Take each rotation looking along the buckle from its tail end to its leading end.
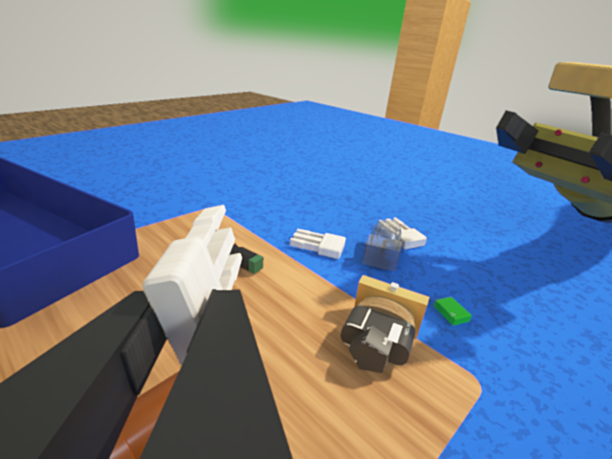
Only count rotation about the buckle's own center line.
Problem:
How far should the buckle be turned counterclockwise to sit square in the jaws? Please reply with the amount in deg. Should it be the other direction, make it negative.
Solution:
-11
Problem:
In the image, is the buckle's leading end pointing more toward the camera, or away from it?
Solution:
away
